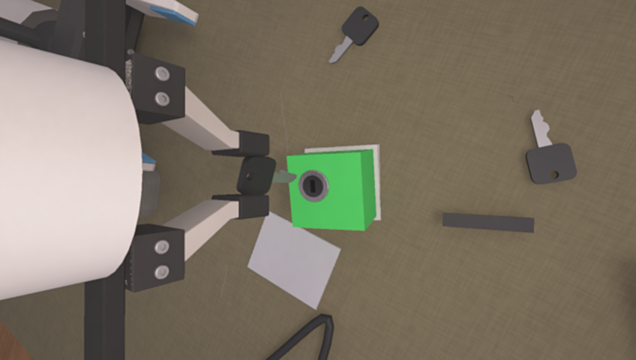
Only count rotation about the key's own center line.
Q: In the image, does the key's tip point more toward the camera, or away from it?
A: Away
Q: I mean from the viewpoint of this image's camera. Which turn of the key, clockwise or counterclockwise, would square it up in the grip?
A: Counterclockwise
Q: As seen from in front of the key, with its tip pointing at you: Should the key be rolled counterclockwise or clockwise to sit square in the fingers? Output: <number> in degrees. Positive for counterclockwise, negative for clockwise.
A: -20
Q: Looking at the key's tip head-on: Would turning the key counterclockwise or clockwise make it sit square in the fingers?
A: Clockwise
